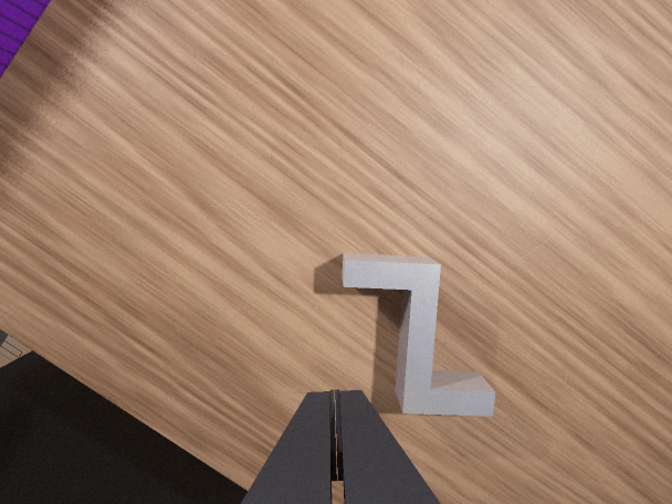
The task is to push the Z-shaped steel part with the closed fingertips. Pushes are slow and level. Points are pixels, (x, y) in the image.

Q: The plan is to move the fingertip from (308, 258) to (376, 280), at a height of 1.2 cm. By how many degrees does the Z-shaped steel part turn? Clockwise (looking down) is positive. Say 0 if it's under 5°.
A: 10

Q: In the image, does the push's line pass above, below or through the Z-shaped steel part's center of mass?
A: Above it

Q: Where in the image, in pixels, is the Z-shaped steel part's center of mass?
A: (416, 332)

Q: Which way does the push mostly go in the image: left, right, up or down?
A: right
